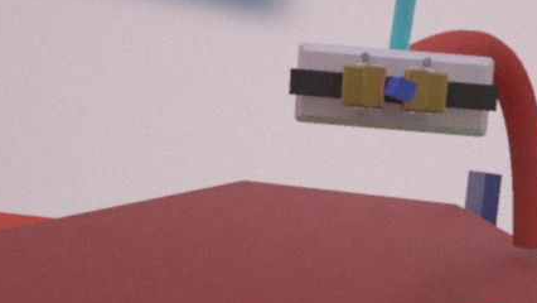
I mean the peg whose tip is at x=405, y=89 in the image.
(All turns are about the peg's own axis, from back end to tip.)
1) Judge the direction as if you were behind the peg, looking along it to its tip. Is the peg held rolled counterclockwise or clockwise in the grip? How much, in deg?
17° counterclockwise
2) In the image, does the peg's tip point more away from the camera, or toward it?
Toward
